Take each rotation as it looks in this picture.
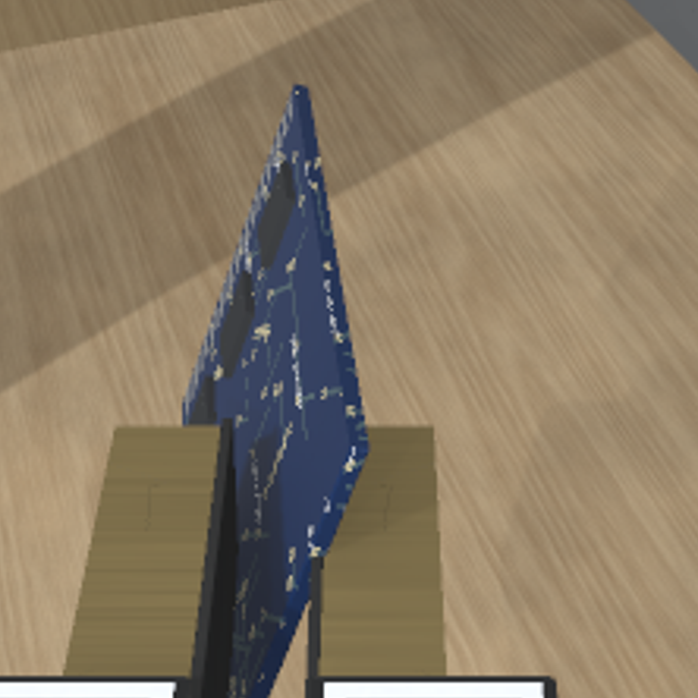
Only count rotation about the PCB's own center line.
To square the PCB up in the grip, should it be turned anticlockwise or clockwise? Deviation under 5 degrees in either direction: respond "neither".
anticlockwise
